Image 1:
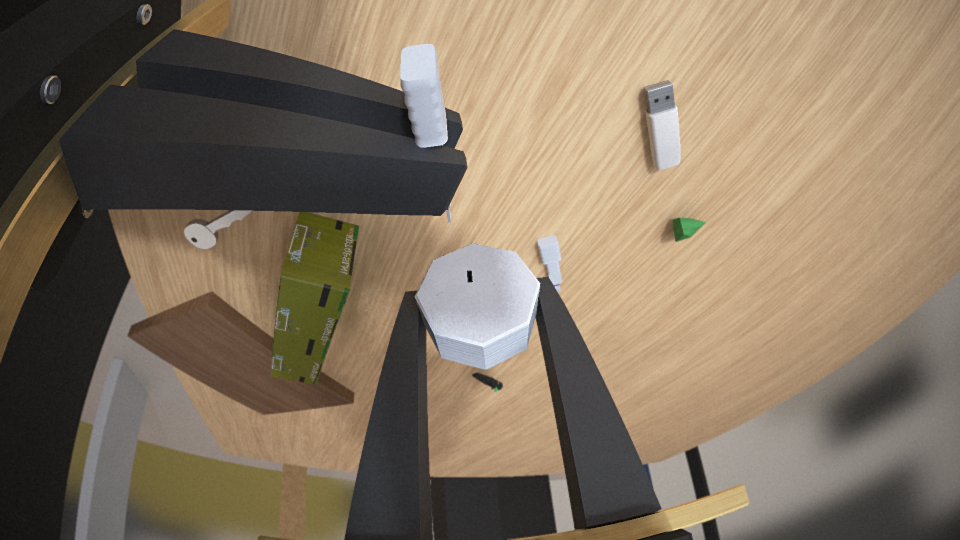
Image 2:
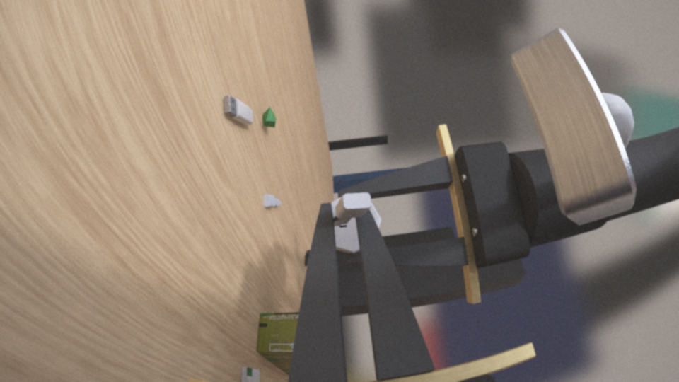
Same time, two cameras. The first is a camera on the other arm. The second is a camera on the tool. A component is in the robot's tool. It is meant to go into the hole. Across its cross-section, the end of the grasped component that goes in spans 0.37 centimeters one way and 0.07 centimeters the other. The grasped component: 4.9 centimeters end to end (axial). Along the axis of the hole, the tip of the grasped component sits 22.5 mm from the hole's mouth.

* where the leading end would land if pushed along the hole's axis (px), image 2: (339, 232)
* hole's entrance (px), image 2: (343, 226)
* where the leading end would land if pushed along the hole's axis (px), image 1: (457, 270)
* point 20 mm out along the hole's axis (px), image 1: (463, 229)
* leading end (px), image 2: (336, 225)
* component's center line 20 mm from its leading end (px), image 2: (343, 217)
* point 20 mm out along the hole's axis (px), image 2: (341, 219)
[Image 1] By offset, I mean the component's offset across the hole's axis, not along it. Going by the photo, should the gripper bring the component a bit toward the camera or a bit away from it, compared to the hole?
A bit toward the camera, 3 mm.
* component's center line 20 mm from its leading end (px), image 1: (439, 168)
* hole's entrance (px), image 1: (469, 276)
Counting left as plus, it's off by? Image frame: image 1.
3 mm
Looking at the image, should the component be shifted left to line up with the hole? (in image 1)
No
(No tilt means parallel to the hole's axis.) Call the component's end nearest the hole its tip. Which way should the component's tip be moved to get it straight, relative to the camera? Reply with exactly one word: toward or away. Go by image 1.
toward
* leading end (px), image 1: (449, 216)
